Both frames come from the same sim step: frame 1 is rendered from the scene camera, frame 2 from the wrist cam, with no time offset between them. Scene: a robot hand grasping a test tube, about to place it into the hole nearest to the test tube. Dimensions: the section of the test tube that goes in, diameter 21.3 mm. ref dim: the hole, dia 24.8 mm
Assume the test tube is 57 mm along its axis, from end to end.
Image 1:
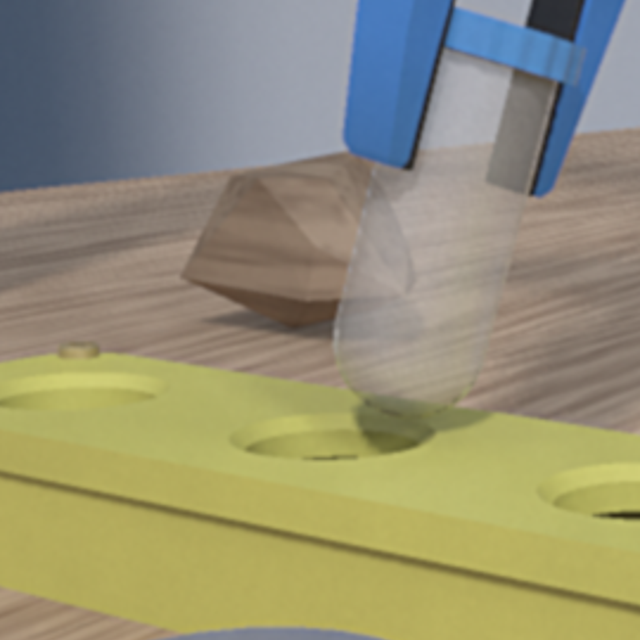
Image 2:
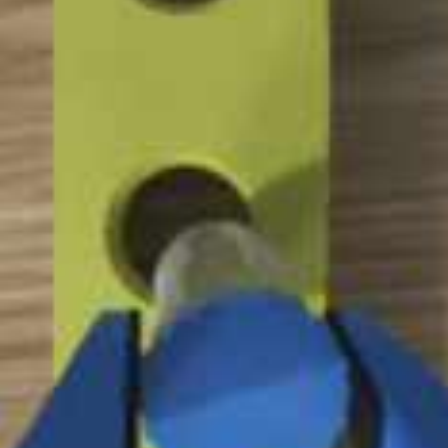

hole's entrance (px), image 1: (333, 435)
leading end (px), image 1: (392, 413)
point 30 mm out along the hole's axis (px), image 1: (324, 222)
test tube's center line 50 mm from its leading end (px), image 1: (480, 68)
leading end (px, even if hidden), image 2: (215, 267)
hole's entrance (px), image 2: (183, 233)
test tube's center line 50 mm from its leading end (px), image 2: (240, 378)
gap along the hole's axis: 2.7 mm
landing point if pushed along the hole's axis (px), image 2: (217, 266)
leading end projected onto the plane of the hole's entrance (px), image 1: (393, 432)
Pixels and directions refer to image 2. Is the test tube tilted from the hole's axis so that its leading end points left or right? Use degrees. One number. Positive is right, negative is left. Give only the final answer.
-11
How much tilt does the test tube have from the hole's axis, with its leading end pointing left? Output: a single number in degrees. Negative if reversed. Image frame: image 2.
+11
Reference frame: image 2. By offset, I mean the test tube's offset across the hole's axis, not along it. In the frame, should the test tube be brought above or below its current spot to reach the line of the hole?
Above
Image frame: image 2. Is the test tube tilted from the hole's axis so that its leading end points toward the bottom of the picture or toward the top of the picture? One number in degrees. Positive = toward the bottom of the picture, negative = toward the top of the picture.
-11
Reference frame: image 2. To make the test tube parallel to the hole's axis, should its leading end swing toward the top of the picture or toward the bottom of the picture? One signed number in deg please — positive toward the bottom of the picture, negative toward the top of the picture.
+11
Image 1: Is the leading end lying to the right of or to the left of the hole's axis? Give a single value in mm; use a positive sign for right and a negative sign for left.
+8.4
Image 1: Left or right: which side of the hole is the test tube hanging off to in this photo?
right
